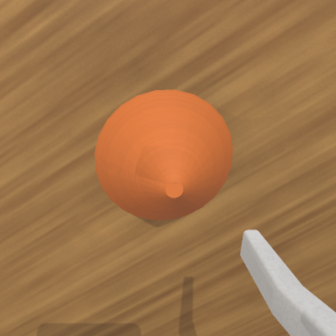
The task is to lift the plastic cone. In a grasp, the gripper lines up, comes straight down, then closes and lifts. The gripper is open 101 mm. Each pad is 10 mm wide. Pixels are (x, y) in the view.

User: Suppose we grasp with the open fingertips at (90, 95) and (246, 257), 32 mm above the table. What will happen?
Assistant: It slips out of the fingers as they lift.
